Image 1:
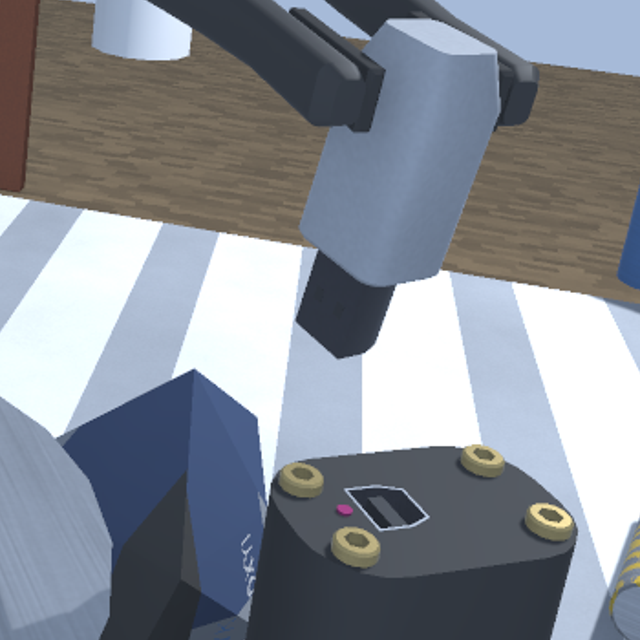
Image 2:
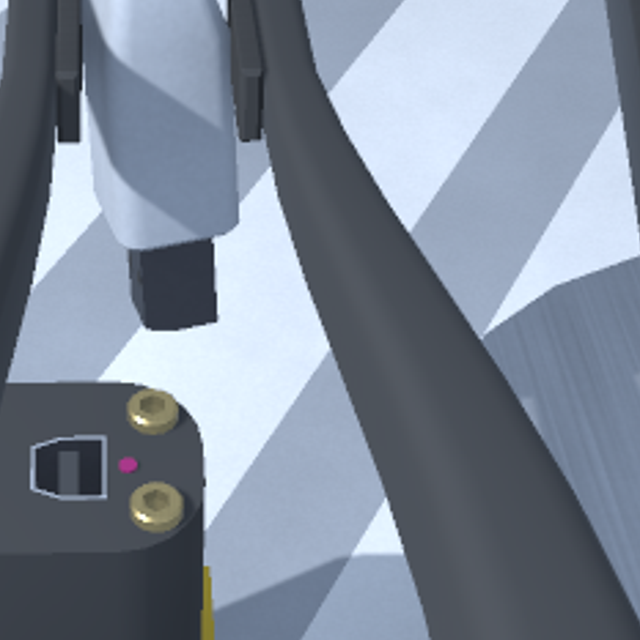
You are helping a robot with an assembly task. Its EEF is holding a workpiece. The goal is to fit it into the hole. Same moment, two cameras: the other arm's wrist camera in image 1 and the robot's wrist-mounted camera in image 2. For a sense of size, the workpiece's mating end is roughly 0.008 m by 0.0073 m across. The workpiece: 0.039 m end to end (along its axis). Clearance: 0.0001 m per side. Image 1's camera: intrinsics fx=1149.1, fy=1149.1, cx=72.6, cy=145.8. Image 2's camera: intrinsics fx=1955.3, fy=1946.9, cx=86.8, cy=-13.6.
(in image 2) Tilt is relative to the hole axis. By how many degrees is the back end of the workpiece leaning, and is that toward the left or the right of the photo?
3°, toward the left.

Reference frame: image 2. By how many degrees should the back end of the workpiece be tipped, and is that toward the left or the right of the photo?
3°, toward the right.

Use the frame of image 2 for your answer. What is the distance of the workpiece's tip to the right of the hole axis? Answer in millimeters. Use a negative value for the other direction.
+11.3

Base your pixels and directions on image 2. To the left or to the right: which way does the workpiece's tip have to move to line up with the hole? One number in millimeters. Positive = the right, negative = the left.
-11.3

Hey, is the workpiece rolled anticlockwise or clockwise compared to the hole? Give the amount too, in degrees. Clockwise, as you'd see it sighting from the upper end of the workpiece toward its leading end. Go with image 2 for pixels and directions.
anticlockwise, 14 degrees

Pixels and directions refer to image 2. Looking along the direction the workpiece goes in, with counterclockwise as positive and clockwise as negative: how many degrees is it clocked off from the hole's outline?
14°

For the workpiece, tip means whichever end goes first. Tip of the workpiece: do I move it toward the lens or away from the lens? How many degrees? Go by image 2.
Away from the lens, 9°

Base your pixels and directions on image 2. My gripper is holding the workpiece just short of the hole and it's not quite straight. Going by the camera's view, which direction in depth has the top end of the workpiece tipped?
Away from the camera

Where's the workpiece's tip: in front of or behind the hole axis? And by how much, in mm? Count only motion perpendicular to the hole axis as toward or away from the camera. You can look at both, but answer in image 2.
in front, 1.2 mm

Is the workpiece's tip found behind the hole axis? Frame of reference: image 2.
no
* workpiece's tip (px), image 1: [337, 336]
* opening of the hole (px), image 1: [388, 506]
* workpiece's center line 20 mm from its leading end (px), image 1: [386, 193]
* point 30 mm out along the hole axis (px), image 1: [431, 297]
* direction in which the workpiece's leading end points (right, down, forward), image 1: [-0.19, 0.89, 0.42]
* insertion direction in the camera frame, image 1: [-0.09, 0.95, 0.30]
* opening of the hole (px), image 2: [68, 467]
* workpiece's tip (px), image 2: [172, 309]
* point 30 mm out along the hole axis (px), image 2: [61, 263]
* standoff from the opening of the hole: 24.7 mm
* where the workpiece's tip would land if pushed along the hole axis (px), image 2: [171, 475]
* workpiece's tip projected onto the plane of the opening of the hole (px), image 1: [306, 509]

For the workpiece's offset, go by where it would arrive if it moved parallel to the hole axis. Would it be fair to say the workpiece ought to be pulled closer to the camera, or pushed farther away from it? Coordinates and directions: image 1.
pushed

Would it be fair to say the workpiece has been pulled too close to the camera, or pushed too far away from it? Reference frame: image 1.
pulled
